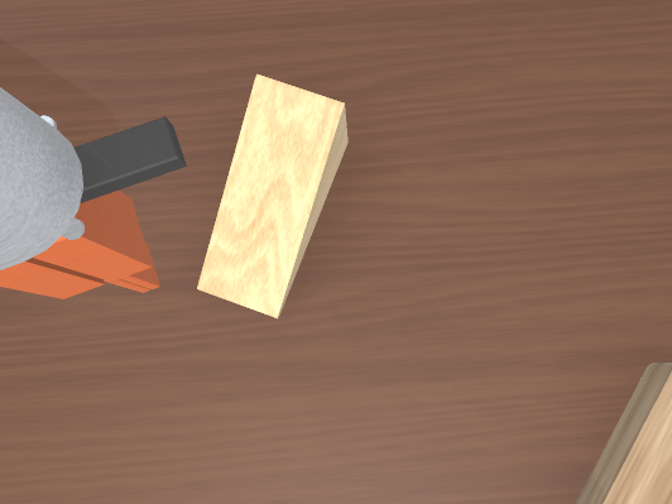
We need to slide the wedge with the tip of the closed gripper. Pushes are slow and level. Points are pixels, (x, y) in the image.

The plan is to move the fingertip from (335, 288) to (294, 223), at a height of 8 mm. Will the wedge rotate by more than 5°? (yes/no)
yes
